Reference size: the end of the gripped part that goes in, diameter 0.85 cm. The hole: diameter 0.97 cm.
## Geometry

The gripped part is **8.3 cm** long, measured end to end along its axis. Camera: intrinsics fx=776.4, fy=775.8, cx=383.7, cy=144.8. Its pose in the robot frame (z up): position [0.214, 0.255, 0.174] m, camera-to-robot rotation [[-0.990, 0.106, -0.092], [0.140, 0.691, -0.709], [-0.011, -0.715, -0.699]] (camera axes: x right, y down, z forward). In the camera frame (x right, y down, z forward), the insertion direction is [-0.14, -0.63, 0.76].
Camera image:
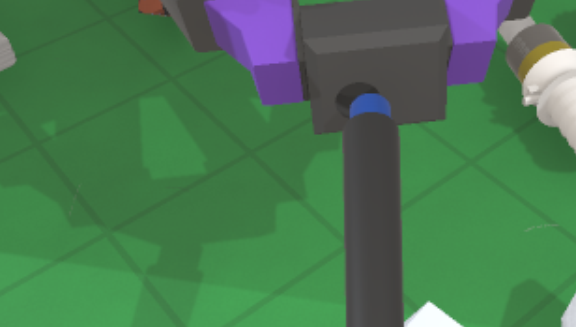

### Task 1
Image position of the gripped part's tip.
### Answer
[370, 108]
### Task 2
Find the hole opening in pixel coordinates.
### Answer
[358, 101]
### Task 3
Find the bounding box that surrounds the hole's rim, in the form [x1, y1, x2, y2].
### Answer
[335, 82, 380, 119]
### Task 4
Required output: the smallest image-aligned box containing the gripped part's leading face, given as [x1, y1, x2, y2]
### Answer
[351, 93, 389, 124]
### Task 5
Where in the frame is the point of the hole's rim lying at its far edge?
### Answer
[361, 119]
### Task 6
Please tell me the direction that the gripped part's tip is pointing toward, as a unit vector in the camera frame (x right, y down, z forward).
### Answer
[-0.03, -0.63, 0.77]
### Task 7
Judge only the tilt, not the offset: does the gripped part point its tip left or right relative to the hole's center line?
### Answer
right
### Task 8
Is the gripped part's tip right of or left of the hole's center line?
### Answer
right
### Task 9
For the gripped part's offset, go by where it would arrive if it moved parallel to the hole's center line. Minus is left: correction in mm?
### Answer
-2.2 mm
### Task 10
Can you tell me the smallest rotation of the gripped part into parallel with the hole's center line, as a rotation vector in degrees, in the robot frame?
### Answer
[0, -1, 6]
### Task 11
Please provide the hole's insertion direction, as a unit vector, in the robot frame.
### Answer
[0.00, -1.00, -0.08]
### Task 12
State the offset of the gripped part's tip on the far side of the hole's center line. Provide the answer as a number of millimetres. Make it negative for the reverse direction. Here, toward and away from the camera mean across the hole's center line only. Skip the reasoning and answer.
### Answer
0.7
